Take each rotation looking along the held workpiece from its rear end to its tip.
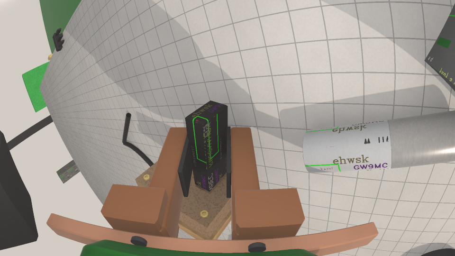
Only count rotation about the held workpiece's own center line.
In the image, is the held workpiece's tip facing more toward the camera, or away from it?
Away
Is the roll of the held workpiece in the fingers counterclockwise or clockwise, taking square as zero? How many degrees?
32 degrees clockwise
